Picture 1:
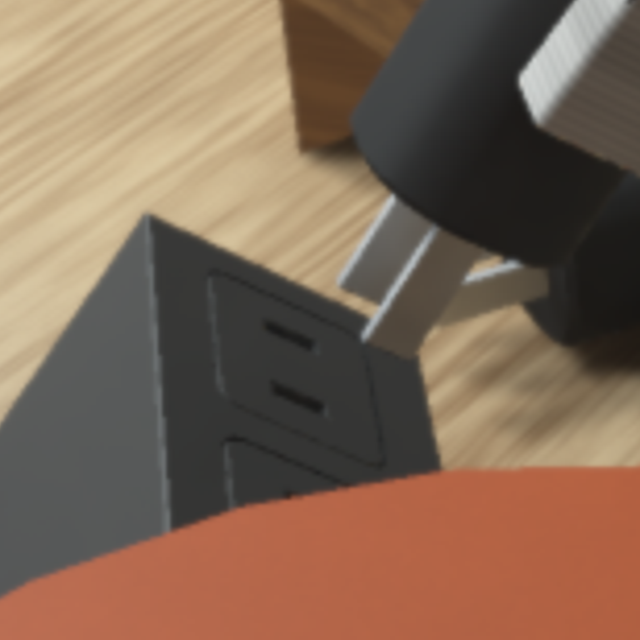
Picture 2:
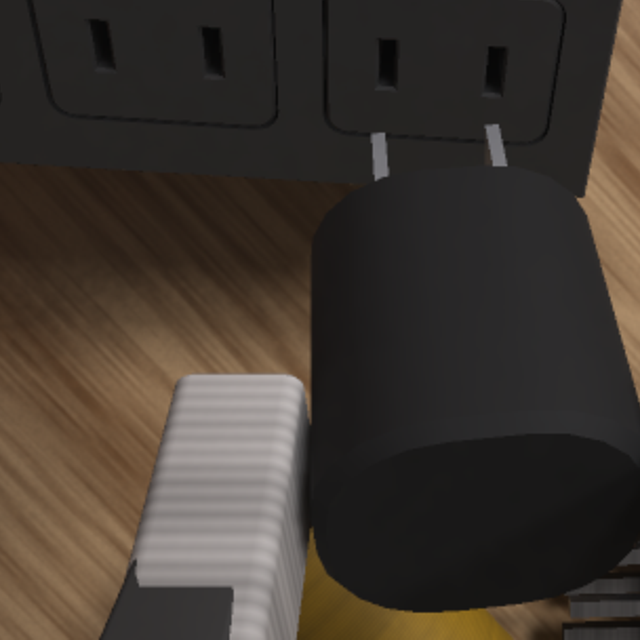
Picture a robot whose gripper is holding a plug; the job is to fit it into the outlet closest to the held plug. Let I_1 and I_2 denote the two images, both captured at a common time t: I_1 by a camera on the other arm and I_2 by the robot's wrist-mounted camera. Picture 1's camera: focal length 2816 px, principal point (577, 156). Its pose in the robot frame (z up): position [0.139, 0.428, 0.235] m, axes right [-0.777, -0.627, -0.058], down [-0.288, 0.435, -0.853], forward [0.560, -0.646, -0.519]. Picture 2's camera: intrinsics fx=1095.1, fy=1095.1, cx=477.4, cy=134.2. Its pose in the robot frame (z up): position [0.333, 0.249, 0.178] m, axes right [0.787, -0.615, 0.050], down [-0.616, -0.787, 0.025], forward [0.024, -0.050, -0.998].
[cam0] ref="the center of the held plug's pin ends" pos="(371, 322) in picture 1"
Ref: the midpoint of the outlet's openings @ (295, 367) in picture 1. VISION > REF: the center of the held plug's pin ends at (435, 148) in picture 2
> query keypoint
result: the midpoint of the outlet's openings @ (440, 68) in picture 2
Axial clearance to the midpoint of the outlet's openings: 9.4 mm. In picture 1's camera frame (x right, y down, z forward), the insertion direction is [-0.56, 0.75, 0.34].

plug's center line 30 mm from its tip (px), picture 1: (511, 108)
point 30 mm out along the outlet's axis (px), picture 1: (438, 170)
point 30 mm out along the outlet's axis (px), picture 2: (432, 251)
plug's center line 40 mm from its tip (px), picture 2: (476, 448)
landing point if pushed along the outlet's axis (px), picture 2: (438, 98)
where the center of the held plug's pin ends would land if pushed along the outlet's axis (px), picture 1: (328, 382)

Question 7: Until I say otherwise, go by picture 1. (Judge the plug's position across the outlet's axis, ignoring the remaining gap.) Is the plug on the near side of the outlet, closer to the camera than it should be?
No

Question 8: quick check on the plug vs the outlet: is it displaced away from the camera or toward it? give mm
away from the camera, 2 mm

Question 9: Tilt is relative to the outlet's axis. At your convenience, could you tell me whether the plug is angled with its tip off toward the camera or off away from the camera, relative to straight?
Toward

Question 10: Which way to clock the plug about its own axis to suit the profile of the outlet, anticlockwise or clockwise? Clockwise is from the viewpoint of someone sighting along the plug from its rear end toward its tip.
clockwise

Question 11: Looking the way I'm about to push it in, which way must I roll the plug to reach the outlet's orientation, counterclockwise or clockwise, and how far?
Clockwise, 4.6°.

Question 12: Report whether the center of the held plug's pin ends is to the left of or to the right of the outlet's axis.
right

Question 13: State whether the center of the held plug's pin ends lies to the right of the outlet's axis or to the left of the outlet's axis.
right

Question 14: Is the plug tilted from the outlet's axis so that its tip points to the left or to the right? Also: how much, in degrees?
right, 3.0°
